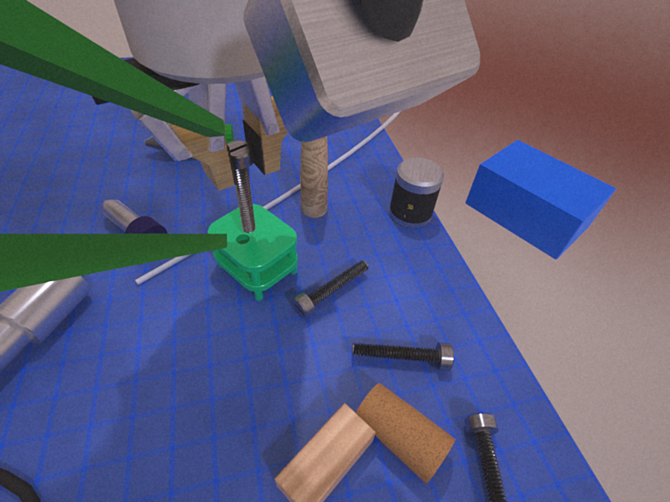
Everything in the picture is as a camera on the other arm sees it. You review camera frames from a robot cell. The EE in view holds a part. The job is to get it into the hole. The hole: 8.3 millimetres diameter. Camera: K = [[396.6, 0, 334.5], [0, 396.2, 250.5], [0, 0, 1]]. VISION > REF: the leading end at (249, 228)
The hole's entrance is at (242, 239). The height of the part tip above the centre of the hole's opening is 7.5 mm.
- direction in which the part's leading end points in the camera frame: [-0.06, 0.68, 0.73]
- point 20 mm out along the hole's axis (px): (238, 214)
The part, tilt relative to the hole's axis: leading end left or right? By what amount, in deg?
left, 1°
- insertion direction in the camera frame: [-0.04, 0.67, 0.74]
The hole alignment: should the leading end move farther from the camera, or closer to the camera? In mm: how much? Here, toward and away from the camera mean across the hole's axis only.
closer, 0.3 mm
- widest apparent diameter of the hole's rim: 14 px
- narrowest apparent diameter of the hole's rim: 10 px
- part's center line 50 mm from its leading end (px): (239, 157)
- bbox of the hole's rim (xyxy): [235, 234, 249, 244]
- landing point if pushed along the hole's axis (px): (250, 237)
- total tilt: 1°
